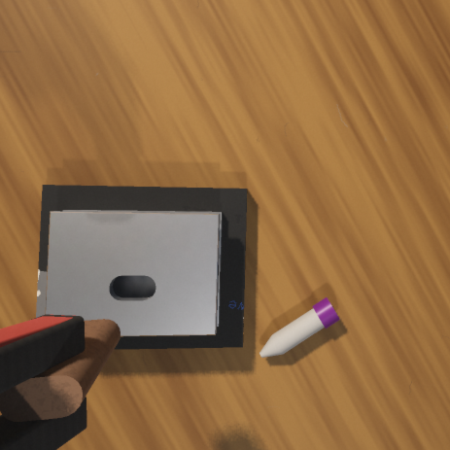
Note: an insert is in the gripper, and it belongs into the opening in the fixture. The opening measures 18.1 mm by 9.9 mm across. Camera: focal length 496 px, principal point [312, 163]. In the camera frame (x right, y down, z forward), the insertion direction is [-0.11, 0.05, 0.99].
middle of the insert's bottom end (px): [90, 335]
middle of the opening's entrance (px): [132, 288]
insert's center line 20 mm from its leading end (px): [69, 362]
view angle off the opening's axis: 17 deg
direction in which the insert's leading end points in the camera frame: [-0.17, -0.01, 0.99]
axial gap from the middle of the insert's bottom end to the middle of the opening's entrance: 45.6 mm
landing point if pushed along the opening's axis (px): [128, 302]
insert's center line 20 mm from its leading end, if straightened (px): [65, 357]
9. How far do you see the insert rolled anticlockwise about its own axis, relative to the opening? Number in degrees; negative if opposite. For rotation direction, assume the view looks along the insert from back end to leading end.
+3
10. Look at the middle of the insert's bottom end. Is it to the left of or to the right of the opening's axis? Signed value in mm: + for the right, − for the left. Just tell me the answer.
-1.7
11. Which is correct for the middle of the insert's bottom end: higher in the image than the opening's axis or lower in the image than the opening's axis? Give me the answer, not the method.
lower
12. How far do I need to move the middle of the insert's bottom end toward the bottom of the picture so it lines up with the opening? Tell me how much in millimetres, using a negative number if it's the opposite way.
-5.6
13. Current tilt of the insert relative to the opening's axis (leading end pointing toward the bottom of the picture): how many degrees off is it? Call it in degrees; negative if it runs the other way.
-3
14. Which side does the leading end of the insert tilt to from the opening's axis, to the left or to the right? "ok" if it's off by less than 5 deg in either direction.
ok
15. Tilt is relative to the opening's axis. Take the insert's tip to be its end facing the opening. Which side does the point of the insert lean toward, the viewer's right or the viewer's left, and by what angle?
The viewer's left, 3°
